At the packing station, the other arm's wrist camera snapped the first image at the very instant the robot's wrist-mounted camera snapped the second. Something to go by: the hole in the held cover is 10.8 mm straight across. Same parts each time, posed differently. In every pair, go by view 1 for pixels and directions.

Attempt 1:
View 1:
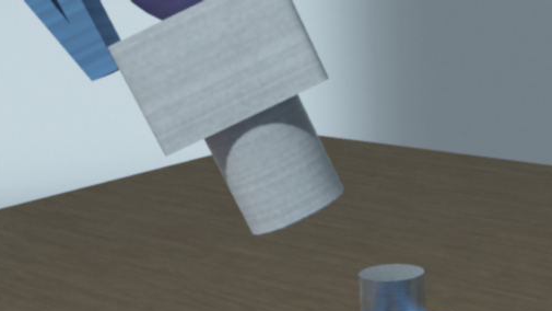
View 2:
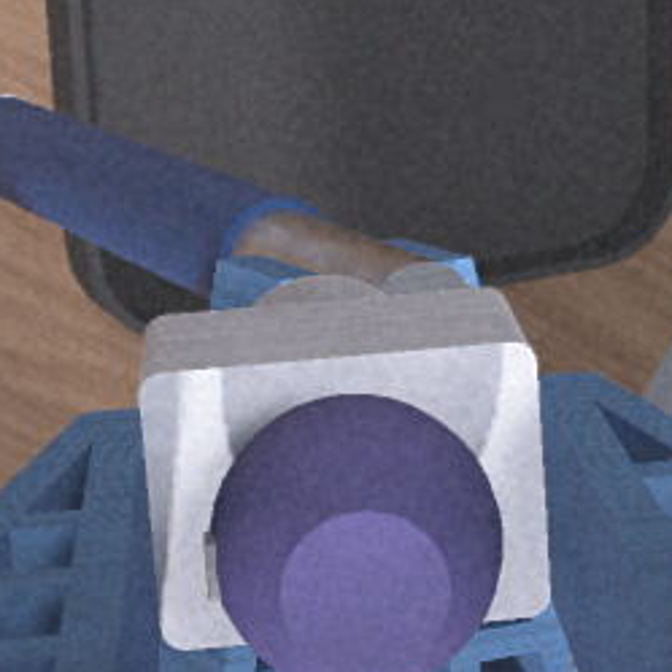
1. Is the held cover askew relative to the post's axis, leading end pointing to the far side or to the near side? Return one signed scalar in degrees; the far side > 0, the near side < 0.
0
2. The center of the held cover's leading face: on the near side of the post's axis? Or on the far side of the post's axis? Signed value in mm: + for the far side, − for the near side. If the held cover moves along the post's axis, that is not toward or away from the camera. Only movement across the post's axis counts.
0
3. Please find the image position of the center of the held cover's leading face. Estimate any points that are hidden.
(298, 212)
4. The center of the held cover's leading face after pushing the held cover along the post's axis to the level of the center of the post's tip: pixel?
(303, 278)
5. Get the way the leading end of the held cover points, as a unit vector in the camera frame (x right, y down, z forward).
[0.41, 0.86, 0.29]

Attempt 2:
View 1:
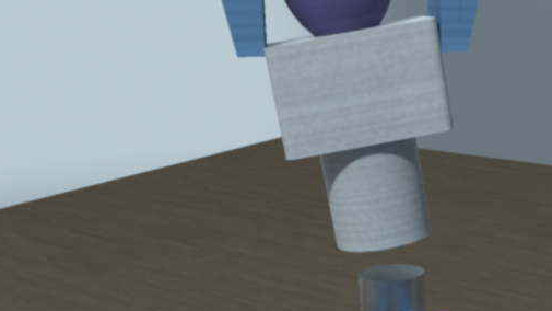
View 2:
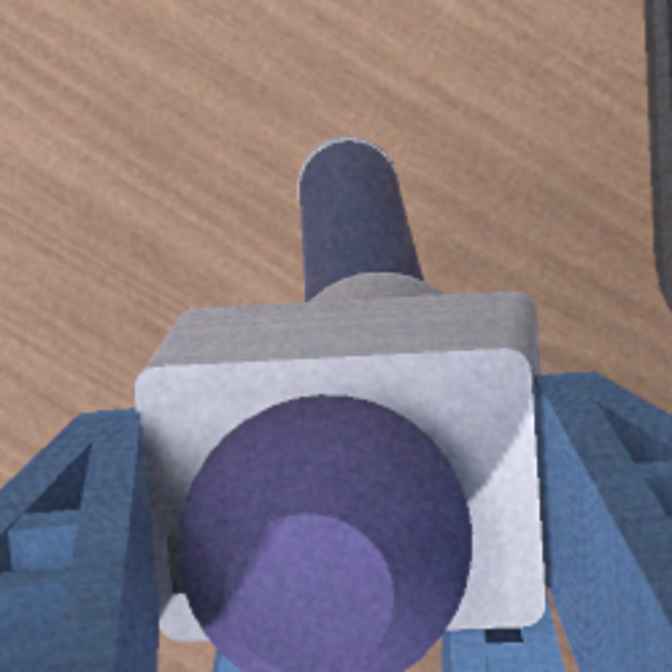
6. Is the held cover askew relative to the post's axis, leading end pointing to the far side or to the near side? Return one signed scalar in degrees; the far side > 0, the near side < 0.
0
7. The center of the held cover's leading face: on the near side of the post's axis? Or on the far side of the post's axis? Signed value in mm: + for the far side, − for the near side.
7
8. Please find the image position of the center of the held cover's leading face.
(384, 239)
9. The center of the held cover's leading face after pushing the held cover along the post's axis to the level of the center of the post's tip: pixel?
(386, 261)
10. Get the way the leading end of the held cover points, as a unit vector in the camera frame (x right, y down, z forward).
[0.17, 0.94, 0.29]
